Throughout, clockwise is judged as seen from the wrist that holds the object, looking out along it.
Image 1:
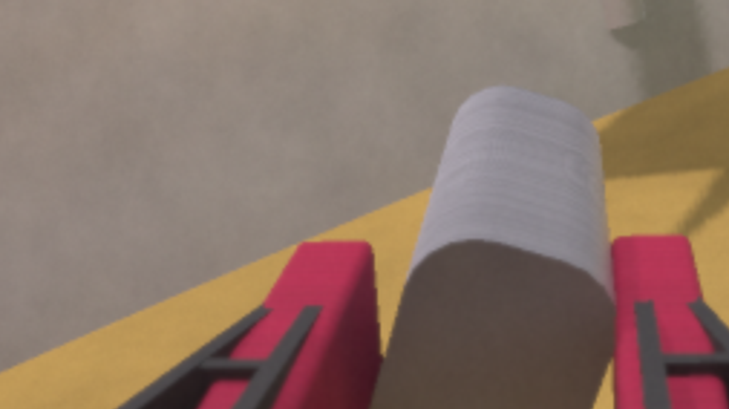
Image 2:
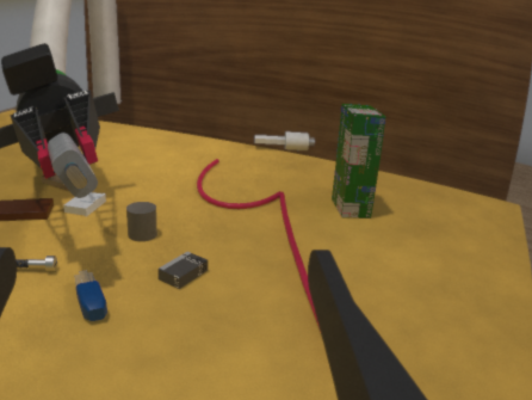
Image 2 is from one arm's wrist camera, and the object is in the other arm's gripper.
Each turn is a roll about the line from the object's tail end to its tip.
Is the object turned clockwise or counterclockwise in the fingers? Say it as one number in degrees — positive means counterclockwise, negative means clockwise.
-19
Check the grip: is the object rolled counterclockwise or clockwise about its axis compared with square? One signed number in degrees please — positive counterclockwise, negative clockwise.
-19
